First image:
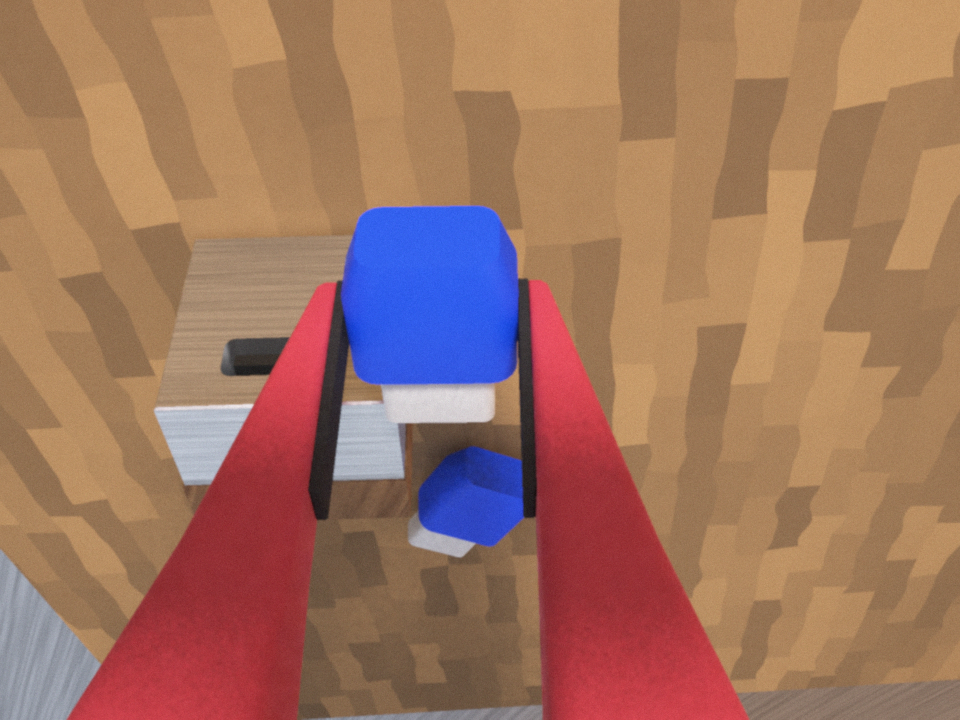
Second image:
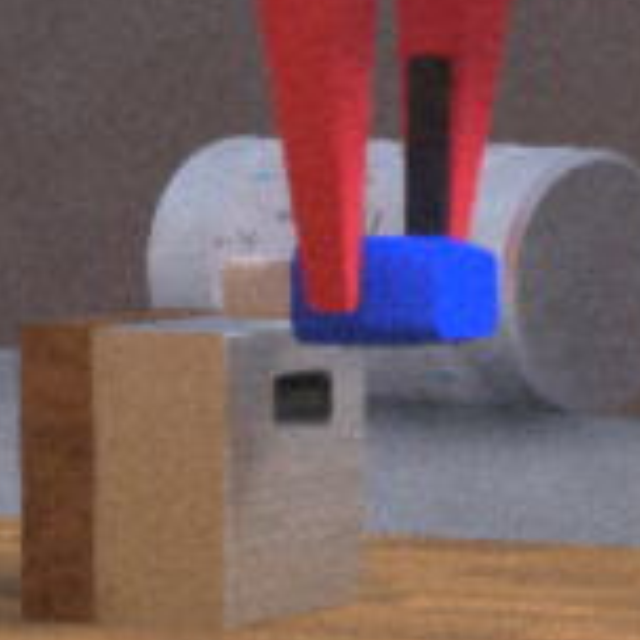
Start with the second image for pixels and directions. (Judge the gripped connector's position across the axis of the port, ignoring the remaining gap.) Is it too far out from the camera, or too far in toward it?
Too far in toward the camera, 28.0 mm.
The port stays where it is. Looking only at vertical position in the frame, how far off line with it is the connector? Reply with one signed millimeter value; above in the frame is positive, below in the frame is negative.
+14.4 mm
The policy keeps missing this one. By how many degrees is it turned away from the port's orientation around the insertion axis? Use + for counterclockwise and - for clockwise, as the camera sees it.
-2°
